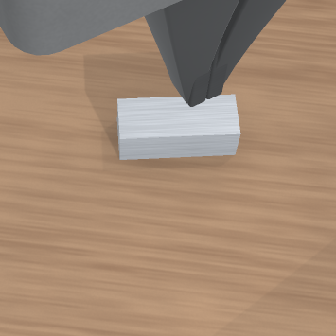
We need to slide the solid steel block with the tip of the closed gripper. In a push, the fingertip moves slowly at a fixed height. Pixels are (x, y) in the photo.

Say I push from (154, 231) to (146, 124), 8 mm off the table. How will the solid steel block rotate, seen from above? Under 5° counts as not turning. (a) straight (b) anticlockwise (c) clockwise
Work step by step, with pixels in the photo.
In the photo, it goes mostly up.
The center of mass is at (176, 127).
The push's line passes left of the center of mass.
Pushing up, left of the center of mass, turns it clockwise.
Answer: c
